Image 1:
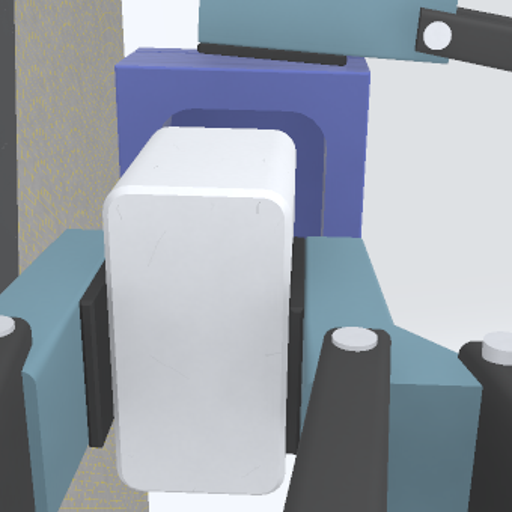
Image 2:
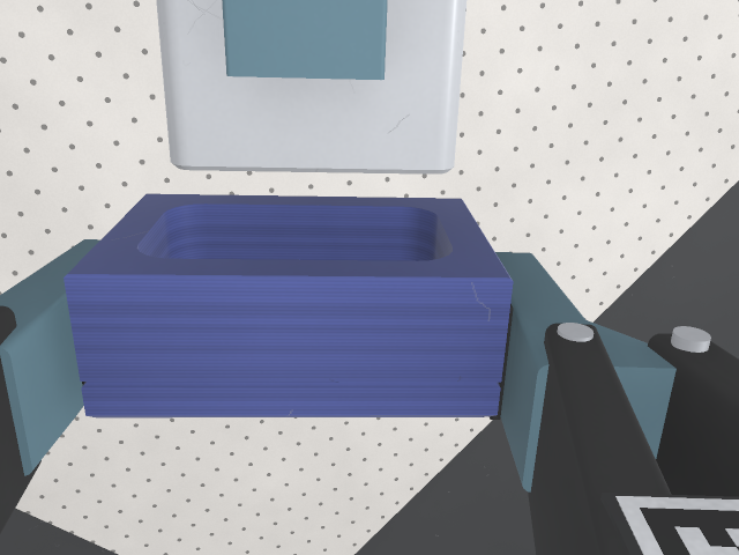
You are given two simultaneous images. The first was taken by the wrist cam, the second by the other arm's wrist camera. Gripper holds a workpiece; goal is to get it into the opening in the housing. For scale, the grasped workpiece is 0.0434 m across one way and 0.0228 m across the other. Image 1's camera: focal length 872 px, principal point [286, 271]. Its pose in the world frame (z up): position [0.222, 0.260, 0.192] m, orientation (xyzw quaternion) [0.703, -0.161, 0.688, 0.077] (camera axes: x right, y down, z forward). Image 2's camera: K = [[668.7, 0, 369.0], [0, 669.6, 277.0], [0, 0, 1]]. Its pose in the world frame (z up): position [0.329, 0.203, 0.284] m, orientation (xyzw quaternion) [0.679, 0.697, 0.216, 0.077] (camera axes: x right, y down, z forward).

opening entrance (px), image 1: [241, 249]
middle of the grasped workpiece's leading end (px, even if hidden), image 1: [223, 258]
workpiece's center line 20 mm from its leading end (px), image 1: [210, 309]
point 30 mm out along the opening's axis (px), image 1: [226, 320]
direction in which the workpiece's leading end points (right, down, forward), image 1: [0.03, -0.37, 0.93]
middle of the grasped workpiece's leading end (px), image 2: [315, 157]
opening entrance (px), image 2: [300, 229]
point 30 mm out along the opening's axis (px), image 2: [297, 40]
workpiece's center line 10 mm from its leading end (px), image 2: [315, 94]
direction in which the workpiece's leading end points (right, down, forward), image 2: [-0.03, 0.92, 0.38]
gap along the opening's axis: 11.8 mm
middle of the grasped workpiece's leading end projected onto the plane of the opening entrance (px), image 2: [315, 225]
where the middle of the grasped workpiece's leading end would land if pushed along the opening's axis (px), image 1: [229, 234]
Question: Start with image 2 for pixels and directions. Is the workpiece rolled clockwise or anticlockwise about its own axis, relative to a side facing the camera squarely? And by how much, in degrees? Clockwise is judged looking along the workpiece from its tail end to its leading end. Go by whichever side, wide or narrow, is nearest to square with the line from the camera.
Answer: 1.8° clockwise
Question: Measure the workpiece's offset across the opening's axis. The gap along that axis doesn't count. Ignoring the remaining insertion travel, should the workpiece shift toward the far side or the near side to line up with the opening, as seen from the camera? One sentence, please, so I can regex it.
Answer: It should shift toward the near side.
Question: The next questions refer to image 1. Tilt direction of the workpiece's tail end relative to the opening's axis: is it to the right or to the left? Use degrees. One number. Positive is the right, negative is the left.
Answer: 0.0
